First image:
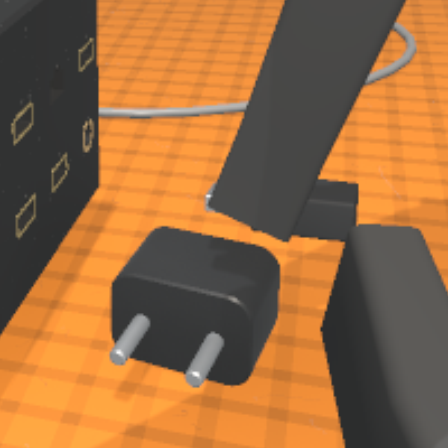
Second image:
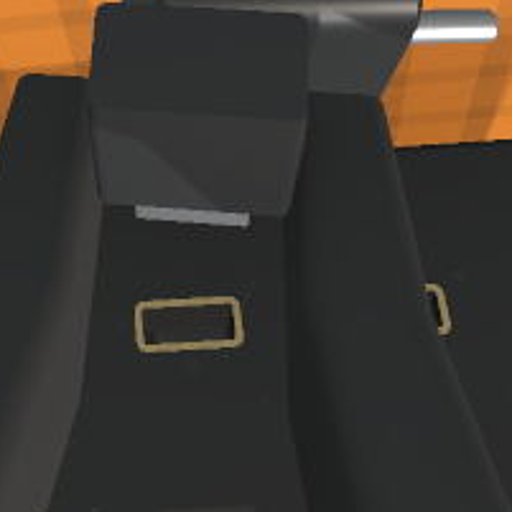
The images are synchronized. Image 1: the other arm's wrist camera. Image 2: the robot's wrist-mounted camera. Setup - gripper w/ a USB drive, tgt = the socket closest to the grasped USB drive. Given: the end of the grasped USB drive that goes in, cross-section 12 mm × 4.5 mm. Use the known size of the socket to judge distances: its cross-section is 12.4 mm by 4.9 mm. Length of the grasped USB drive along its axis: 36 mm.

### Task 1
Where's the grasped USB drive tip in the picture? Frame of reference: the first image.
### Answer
(209, 196)
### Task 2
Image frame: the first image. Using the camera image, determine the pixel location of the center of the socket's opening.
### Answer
(59, 172)
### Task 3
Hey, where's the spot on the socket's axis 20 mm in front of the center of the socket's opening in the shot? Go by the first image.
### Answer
(129, 181)
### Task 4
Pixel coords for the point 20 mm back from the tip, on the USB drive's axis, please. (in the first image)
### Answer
(288, 204)
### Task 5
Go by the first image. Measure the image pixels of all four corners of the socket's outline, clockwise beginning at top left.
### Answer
(66, 155), (66, 171), (52, 189), (52, 173)
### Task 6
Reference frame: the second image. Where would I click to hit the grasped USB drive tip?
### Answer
(192, 202)
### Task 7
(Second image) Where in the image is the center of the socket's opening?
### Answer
(188, 323)
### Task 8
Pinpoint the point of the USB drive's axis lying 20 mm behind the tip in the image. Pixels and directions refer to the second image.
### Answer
(195, 131)
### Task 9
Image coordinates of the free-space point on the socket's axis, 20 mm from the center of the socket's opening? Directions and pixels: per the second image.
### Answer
(189, 275)
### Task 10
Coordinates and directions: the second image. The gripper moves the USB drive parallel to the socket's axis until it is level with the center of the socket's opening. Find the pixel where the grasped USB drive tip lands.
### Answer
(190, 317)
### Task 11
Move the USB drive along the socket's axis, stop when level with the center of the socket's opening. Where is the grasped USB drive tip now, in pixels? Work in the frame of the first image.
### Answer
(59, 175)
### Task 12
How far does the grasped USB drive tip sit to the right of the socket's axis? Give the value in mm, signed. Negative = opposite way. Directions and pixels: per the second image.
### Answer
0.2
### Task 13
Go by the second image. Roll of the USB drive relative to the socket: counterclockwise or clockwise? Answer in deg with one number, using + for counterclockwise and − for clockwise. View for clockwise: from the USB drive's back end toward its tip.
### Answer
-8
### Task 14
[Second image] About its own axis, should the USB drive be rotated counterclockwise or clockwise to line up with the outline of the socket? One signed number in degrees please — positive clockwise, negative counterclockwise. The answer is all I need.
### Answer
-8
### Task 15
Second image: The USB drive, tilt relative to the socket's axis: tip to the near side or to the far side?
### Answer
Far side
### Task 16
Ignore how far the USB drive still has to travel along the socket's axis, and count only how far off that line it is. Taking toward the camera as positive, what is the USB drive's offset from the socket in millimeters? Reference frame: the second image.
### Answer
-0.9 mm
